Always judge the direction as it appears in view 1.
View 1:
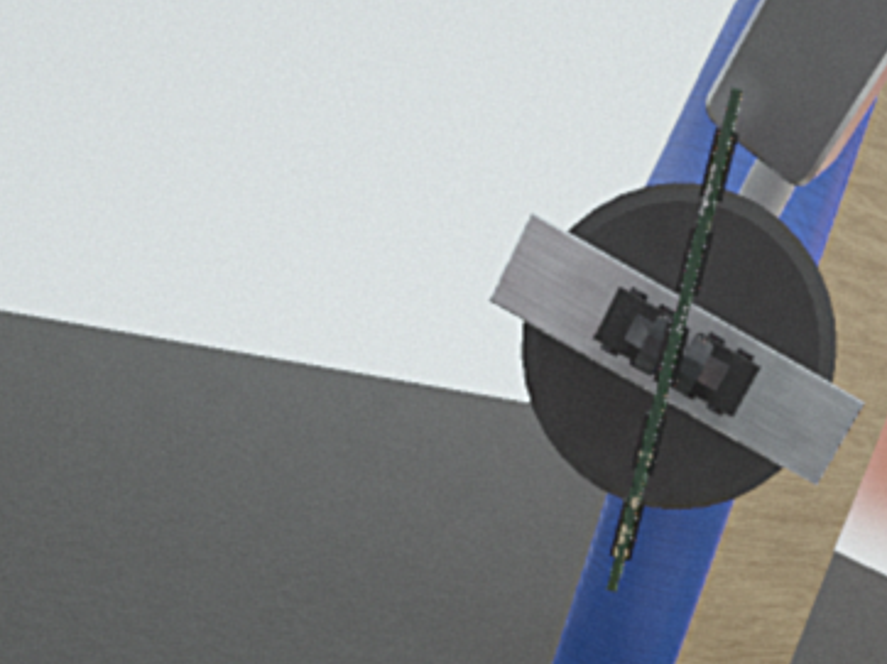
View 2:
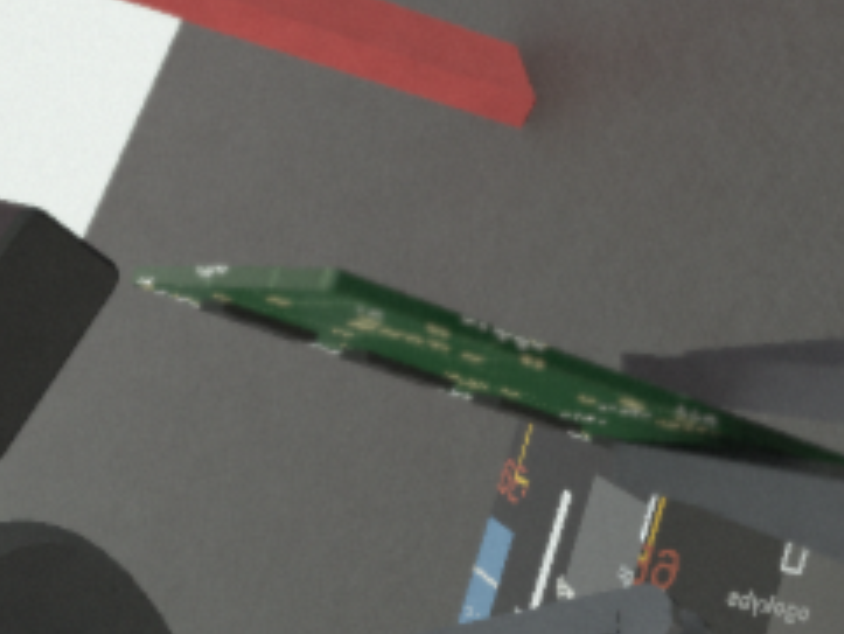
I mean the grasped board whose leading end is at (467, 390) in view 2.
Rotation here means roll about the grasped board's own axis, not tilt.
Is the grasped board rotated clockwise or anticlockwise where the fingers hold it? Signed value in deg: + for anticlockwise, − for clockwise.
+14
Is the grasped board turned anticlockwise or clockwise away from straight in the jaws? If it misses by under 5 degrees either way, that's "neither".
anticlockwise
